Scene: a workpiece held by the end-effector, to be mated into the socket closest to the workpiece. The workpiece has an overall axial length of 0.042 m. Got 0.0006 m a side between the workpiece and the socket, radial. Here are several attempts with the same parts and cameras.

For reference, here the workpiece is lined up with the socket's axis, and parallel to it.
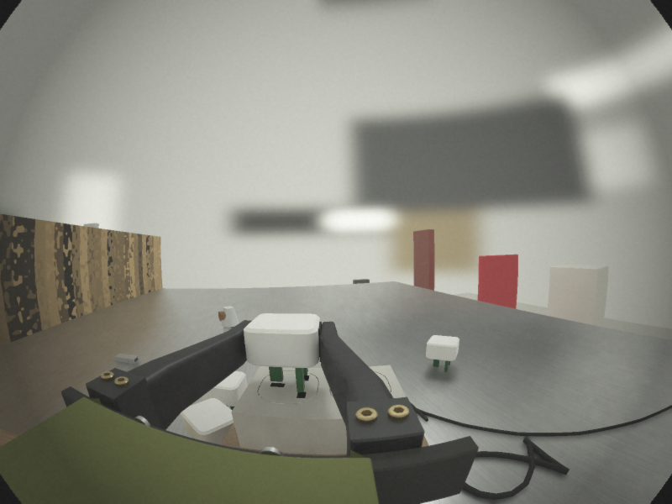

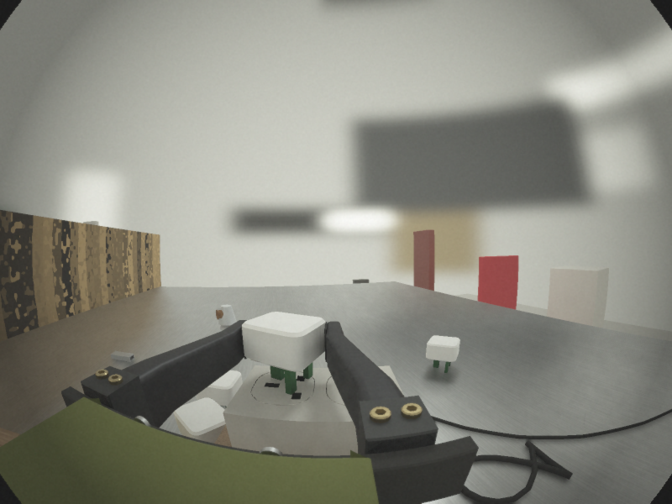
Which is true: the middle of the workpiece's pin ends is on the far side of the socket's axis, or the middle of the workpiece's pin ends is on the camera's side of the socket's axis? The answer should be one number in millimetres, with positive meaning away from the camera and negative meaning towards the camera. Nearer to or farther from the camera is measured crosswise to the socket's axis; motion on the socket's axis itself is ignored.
+5.7

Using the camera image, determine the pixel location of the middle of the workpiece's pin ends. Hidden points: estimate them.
(287,380)

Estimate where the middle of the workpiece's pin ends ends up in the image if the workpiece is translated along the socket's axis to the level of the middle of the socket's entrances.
(287,381)

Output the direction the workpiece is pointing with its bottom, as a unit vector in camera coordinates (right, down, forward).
[0.00, 1.00, 0.01]

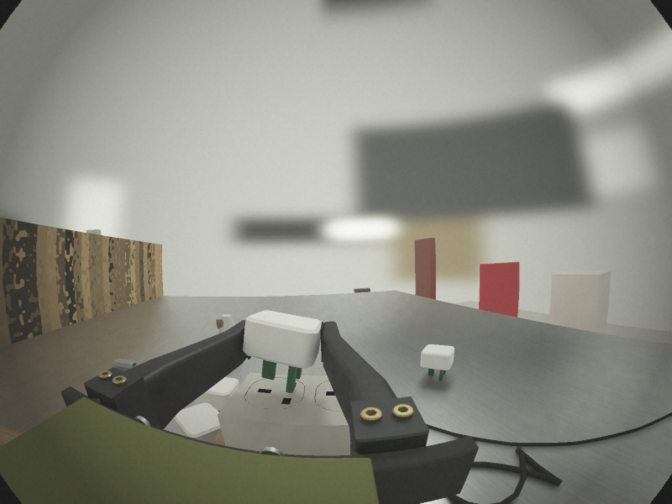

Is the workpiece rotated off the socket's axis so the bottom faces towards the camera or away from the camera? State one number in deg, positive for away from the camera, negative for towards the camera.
-1

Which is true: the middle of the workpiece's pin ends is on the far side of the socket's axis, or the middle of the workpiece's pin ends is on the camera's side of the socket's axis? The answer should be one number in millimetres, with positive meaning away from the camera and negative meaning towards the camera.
-4.5

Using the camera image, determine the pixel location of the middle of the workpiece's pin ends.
(279,380)

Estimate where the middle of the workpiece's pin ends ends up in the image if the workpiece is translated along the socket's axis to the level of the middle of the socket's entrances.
(280,394)

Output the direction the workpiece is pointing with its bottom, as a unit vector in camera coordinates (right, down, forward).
[-0.15, 0.98, -0.10]

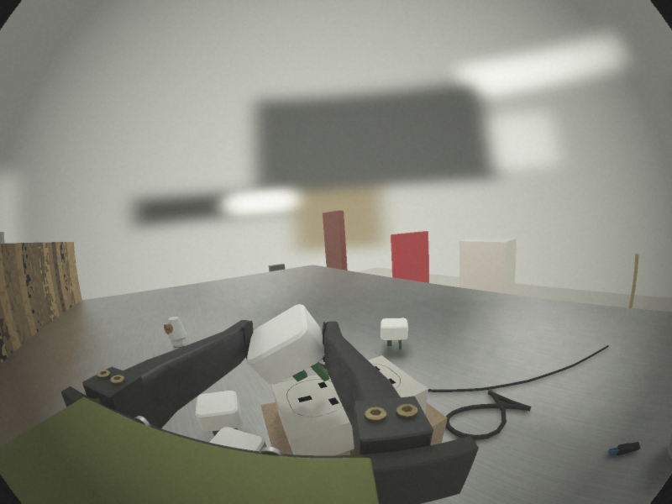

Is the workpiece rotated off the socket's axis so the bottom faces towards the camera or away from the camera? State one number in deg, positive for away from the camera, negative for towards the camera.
+10

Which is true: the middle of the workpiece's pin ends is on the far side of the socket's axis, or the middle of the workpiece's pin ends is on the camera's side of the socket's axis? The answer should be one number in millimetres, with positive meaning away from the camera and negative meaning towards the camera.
-0.1

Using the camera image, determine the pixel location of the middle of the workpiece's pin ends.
(312,373)

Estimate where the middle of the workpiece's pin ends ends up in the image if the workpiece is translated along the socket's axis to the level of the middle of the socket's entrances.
(315,396)

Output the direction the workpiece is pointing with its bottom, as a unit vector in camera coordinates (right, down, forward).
[0.49, 0.82, 0.30]

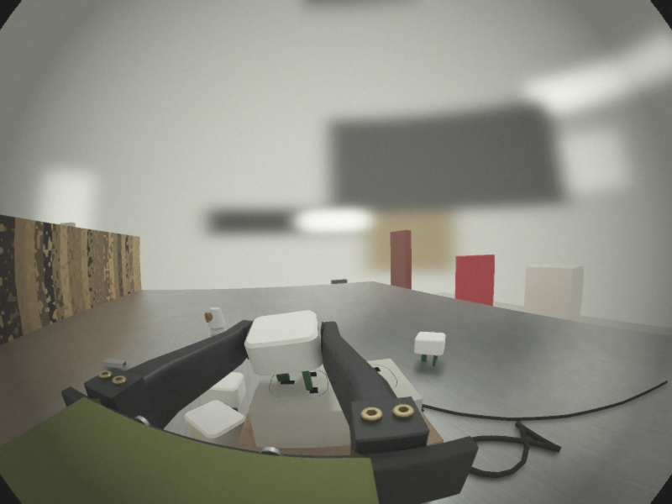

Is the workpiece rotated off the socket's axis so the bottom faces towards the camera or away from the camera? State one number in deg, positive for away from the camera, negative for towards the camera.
+11

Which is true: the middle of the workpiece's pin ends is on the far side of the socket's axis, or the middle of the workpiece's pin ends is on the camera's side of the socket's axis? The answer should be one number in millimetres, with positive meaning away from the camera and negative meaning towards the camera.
+1.4

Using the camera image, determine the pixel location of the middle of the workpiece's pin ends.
(295,378)

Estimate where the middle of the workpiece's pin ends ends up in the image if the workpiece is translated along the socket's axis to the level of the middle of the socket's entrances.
(295,381)

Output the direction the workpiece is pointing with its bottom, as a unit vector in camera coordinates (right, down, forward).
[0.12, 0.97, 0.21]

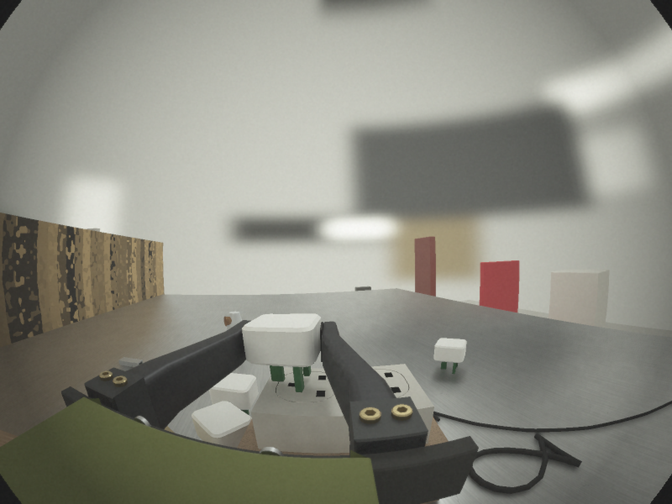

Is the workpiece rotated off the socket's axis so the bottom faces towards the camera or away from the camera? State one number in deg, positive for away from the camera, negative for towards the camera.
0

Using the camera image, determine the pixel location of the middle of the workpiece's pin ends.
(289,381)

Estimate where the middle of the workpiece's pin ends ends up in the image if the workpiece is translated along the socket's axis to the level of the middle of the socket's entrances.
(290,385)

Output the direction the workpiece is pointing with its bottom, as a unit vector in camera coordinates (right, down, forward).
[0.06, 1.00, -0.03]

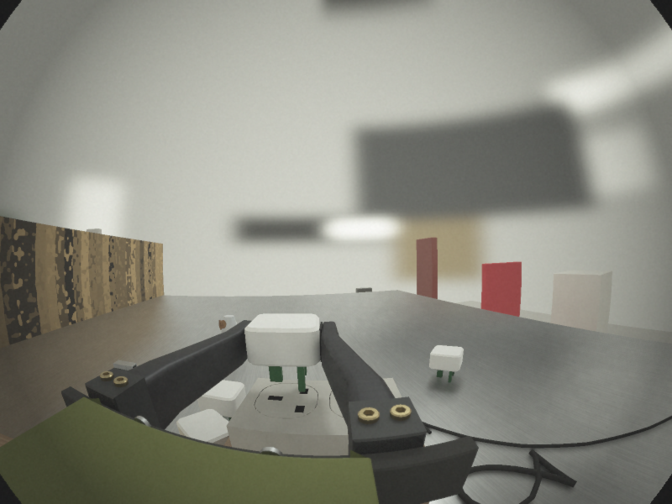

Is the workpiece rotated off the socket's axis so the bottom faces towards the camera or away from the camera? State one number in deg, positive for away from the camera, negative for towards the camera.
+1

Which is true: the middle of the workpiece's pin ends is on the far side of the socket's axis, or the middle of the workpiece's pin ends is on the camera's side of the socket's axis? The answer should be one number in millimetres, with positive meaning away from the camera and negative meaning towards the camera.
+7.5

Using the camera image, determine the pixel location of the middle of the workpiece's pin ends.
(288,381)

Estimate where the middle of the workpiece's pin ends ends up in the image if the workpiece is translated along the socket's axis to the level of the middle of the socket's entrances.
(289,392)

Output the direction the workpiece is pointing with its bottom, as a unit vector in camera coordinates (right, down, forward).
[0.02, 1.00, -0.02]

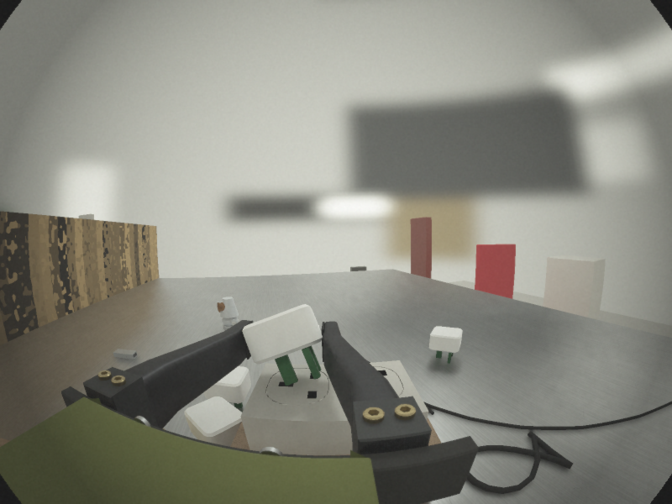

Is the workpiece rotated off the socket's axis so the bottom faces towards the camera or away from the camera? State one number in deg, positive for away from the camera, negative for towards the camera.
-23

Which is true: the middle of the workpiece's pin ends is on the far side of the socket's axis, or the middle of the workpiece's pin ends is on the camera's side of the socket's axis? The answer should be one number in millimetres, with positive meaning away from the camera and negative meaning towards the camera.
-3.3

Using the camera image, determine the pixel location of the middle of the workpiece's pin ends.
(303,379)

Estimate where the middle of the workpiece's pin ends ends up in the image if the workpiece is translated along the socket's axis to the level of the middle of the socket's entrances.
(304,387)

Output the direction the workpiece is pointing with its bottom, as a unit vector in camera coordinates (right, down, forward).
[0.38, 0.89, -0.26]
